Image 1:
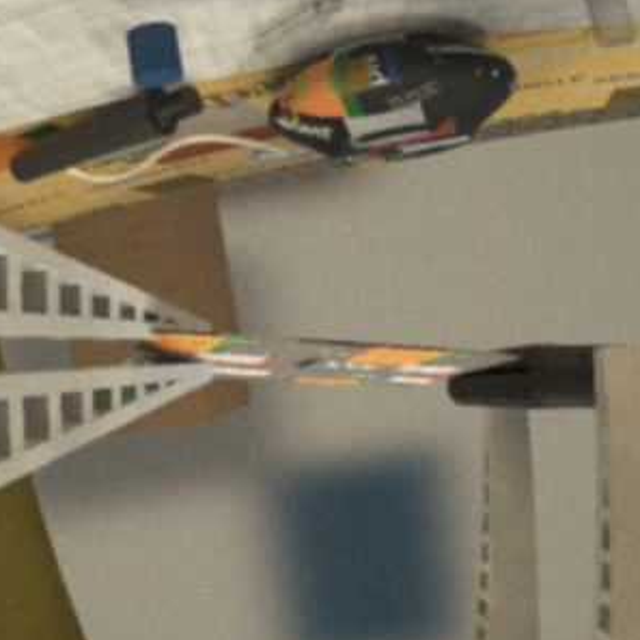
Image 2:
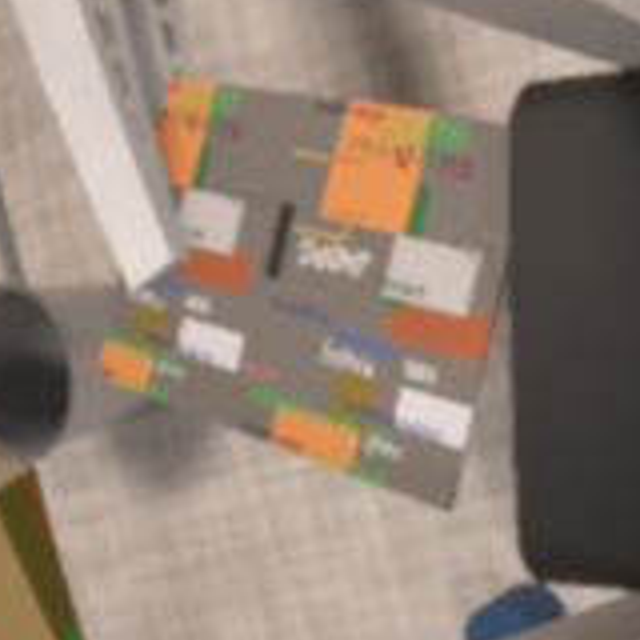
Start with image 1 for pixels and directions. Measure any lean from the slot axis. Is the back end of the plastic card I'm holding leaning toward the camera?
Yes.
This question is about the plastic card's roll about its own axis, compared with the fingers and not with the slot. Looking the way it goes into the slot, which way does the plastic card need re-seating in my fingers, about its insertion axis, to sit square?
Clockwise
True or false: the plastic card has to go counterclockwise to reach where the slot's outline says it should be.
False.
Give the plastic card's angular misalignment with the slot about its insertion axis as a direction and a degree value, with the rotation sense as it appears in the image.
anticlockwise 7 deg
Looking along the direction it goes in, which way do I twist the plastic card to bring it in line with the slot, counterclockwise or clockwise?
Twist it 7° clockwise.
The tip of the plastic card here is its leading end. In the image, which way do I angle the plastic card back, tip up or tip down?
Tip up
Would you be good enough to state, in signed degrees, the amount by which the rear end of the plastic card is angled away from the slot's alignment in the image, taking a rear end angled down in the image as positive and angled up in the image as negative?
-3°
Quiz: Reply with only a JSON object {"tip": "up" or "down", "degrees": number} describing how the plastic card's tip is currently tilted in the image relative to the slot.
{"tip": "down", "degrees": 3}
